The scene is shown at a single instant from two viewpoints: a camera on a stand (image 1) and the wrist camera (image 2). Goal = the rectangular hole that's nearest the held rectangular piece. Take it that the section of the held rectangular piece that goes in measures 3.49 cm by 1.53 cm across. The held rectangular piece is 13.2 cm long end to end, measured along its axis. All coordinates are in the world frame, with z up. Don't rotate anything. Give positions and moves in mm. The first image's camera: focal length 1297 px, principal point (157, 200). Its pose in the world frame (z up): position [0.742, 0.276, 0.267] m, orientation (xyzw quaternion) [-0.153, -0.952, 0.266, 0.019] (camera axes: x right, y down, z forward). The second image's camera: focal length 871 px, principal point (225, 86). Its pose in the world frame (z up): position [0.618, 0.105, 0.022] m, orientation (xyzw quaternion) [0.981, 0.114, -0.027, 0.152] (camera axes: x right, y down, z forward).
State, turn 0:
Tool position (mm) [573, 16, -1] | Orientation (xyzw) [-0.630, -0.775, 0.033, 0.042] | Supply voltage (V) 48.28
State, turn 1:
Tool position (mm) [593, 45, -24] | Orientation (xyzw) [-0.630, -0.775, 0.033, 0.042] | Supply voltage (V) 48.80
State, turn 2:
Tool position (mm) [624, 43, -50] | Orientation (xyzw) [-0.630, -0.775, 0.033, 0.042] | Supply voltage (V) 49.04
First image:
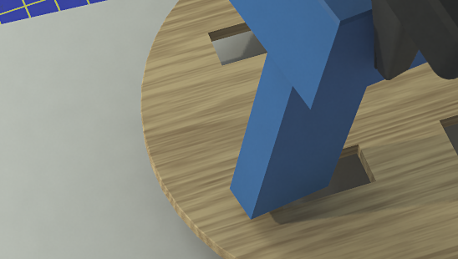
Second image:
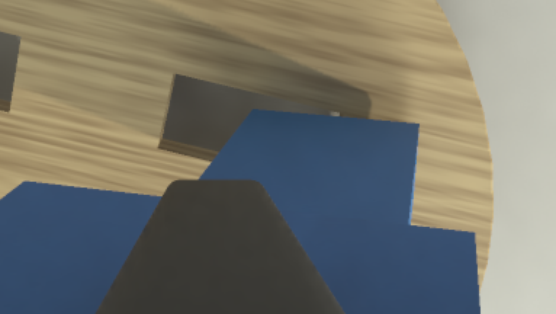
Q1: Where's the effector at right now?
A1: [624, 43, -50]
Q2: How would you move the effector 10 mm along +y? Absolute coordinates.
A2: [624, 53, -50]
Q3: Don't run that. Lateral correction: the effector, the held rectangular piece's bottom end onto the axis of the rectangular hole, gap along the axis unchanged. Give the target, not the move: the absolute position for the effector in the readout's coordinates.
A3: [606, 41, -50]
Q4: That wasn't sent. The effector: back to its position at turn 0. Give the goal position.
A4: [573, 16, -1]
